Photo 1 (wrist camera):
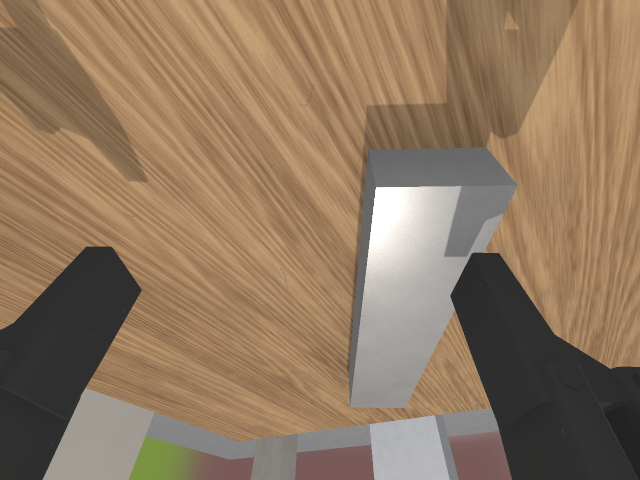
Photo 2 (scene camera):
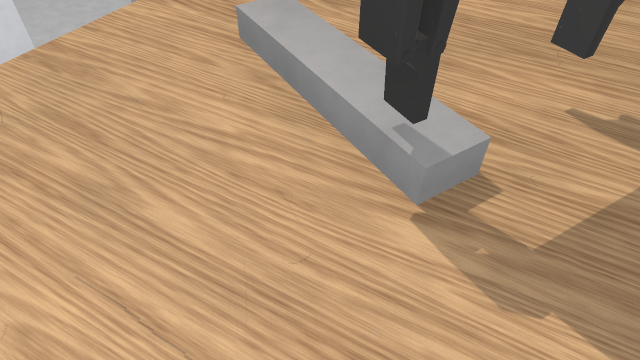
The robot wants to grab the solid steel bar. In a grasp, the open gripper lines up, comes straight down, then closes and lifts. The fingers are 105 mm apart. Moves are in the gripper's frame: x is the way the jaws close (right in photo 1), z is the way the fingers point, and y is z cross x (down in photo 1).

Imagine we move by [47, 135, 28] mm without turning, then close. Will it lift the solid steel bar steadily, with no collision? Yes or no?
No

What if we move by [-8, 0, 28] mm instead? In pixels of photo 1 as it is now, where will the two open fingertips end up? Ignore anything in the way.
[143, 215] and [415, 219]

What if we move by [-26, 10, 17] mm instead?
[94, 253] and [366, 257]
